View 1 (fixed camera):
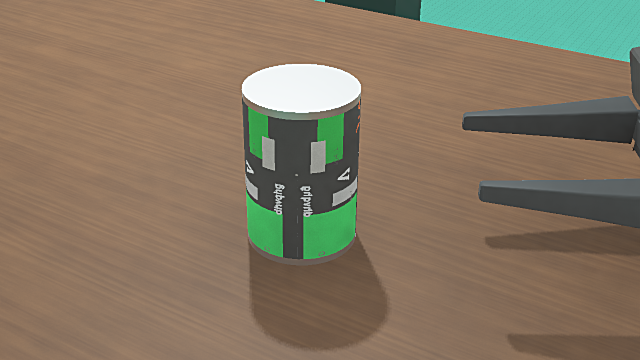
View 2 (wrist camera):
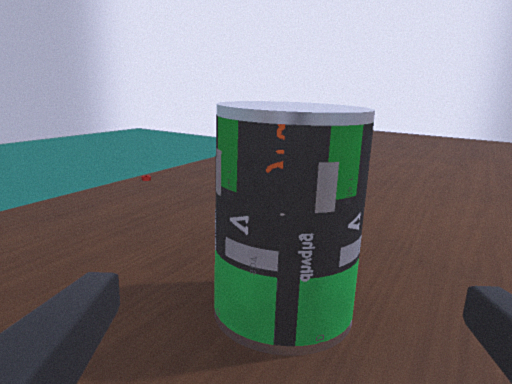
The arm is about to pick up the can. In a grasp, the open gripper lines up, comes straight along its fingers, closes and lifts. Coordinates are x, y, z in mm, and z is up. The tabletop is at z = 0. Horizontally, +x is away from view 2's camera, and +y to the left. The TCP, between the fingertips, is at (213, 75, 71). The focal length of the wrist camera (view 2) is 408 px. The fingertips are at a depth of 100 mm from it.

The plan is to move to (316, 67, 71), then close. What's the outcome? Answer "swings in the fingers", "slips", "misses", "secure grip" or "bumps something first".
secure grip

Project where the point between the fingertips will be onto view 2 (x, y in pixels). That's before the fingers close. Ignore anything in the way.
(289, 188)

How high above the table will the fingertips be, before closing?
71 mm

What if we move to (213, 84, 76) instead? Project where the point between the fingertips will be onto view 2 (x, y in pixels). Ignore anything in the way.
(255, 275)
